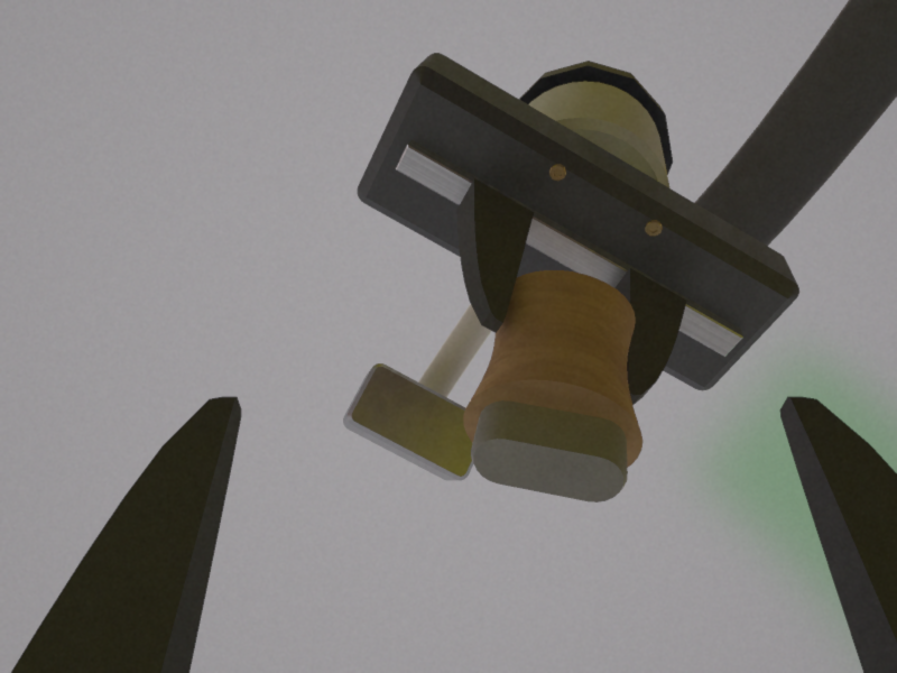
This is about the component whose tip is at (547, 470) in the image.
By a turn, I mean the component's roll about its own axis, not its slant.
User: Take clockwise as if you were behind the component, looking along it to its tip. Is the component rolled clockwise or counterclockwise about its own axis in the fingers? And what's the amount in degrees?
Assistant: Clockwise, 22 deg

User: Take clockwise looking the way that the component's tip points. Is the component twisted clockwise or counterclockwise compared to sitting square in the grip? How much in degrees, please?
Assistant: Clockwise, 22 deg

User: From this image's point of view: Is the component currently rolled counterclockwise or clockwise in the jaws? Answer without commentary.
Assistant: Counterclockwise
